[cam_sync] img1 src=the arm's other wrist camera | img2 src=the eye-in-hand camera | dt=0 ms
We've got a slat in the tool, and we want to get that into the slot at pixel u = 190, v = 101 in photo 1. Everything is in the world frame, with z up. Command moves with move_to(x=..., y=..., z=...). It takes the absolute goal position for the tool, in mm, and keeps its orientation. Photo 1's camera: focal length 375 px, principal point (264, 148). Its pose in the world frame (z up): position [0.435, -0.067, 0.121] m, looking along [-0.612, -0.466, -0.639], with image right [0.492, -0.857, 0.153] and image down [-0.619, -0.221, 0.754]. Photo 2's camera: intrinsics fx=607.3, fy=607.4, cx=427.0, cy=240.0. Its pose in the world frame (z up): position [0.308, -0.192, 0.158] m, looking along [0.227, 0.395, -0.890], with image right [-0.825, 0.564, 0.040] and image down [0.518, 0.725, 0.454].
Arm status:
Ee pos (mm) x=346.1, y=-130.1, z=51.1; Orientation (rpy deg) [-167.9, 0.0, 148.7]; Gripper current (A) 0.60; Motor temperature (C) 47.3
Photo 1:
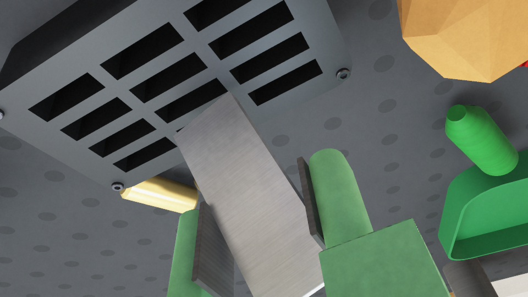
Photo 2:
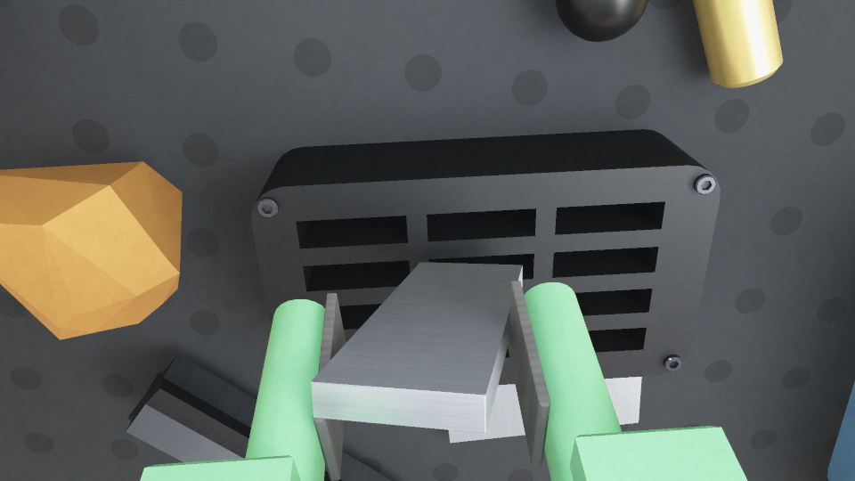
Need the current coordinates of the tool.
x=346.1, y=-130.1, z=51.1
